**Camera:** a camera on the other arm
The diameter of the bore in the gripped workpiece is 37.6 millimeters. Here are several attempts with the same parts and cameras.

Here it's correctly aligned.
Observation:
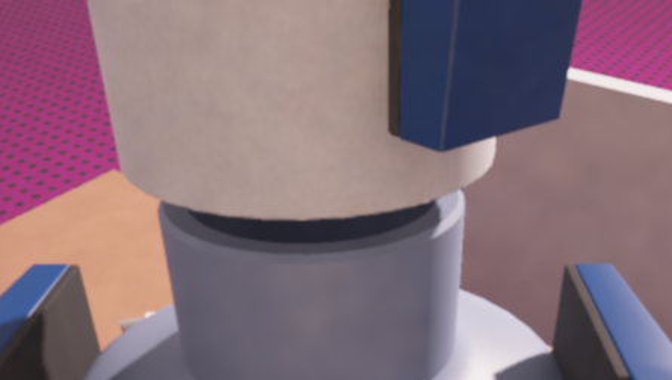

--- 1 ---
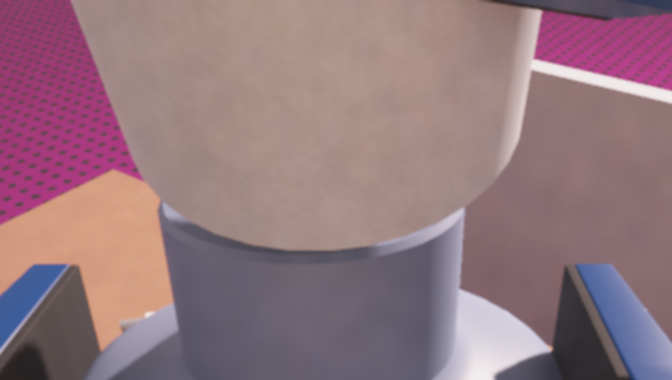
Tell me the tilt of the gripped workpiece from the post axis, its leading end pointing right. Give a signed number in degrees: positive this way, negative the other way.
3

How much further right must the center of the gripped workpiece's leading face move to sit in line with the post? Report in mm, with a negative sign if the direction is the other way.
-1.9

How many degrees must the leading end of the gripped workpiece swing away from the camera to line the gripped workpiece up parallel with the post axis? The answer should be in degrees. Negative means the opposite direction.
-23

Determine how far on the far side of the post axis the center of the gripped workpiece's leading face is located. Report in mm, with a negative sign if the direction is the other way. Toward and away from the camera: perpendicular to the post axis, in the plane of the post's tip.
-3.0
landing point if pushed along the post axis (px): (329, 200)
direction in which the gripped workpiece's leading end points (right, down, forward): [0.02, 0.55, 0.83]

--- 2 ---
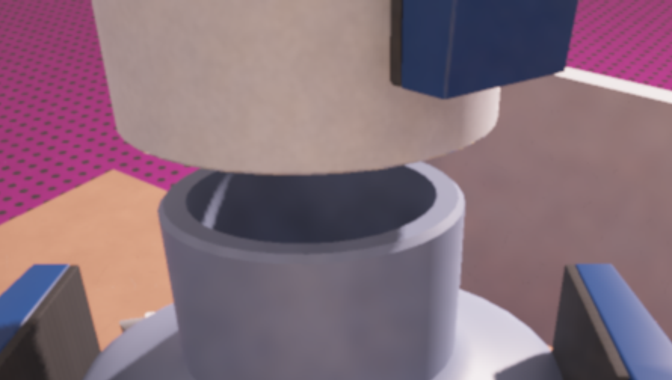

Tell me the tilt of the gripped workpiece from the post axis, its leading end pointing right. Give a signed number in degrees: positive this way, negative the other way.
0

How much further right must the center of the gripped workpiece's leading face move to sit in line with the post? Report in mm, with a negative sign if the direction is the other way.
-0.2

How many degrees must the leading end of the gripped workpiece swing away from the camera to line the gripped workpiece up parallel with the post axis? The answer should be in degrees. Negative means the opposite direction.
0

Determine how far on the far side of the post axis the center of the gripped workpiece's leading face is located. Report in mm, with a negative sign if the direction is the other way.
0.8
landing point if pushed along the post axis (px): (314, 189)
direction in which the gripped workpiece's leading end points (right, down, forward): [0.00, 0.84, 0.54]

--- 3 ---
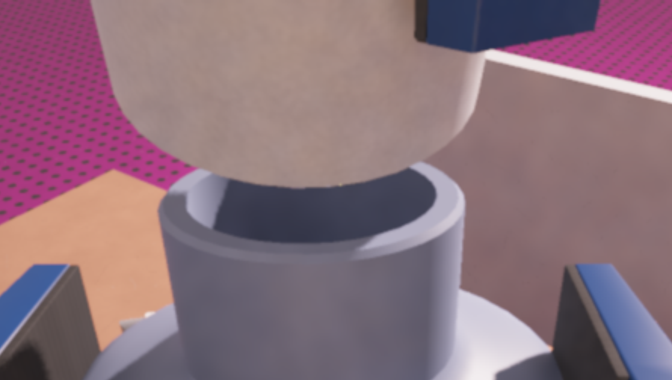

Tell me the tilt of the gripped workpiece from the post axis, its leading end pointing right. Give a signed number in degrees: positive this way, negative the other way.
-2

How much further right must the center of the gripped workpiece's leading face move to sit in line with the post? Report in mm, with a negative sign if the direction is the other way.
0.7

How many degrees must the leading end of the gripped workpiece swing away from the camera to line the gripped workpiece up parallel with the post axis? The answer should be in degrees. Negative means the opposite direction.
-22

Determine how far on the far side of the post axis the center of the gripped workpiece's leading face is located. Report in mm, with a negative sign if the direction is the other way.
6.2
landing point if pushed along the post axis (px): (305, 174)
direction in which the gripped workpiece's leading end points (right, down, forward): [-0.08, 0.58, 0.81]

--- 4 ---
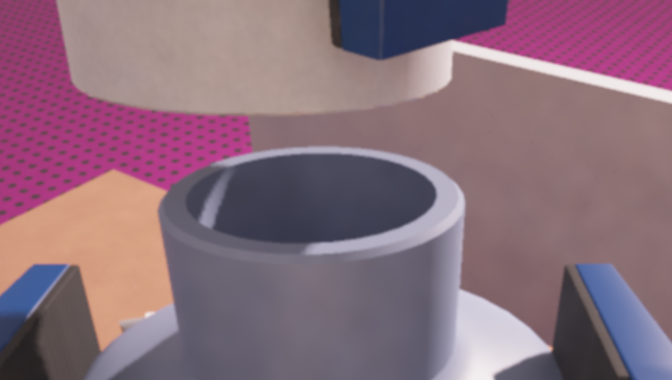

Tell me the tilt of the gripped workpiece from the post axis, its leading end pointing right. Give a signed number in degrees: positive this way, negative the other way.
-1

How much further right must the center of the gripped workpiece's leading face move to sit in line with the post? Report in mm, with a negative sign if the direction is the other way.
4.3

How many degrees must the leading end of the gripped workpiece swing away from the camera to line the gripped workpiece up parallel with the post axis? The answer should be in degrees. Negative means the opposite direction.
2

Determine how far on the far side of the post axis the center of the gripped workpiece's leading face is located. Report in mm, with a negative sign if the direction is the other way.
4.9
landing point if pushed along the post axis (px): (275, 179)
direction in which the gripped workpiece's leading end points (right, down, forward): [-0.02, 0.86, 0.51]

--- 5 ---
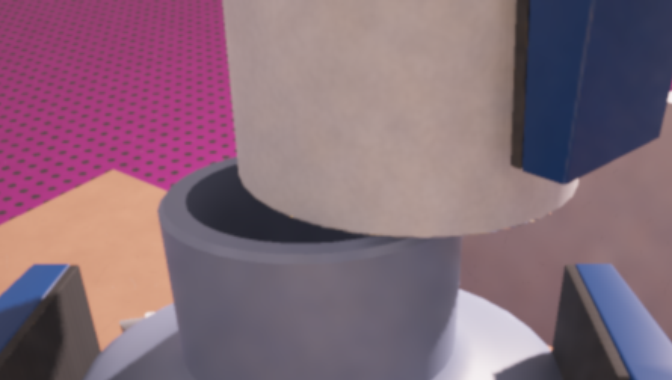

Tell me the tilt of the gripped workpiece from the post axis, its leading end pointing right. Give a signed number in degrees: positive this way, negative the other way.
-1

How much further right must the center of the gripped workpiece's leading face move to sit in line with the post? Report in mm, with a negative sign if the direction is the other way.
-11.5

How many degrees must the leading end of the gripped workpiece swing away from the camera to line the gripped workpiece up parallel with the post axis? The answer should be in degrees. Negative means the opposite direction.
-2

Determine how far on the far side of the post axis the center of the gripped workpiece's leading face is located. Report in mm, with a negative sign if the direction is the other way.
6.2
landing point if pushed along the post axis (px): (407, 172)
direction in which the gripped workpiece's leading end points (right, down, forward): [-0.02, 0.82, 0.57]

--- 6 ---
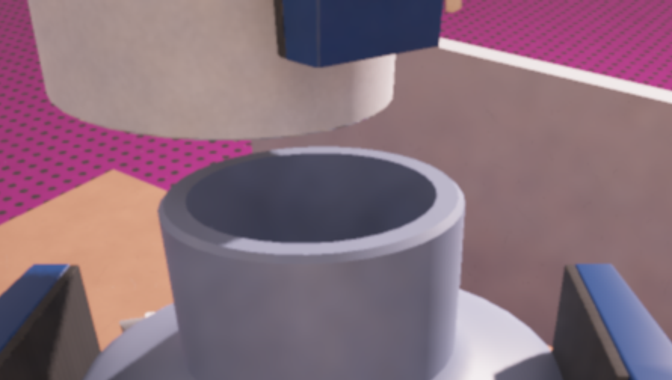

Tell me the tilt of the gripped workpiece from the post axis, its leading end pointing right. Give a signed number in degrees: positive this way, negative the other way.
-3

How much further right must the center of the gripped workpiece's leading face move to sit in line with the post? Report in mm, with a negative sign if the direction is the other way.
9.2

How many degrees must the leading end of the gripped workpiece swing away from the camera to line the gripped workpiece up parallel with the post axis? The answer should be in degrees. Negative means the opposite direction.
-2

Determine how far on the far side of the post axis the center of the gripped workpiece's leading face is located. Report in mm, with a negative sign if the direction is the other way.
13.6
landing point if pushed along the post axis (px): (234, 159)
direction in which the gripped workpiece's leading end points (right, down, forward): [-0.05, 0.82, 0.56]

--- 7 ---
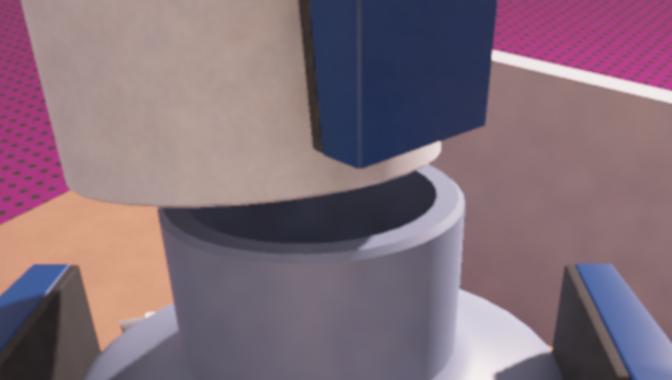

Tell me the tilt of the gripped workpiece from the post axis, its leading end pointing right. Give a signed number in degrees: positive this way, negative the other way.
2

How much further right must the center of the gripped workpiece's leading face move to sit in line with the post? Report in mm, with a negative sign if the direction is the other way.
5.9

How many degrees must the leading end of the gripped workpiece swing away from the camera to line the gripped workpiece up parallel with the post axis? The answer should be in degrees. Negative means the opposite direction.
8
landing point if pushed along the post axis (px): (262, 192)
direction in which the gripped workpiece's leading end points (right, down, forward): [0.06, 0.90, 0.43]
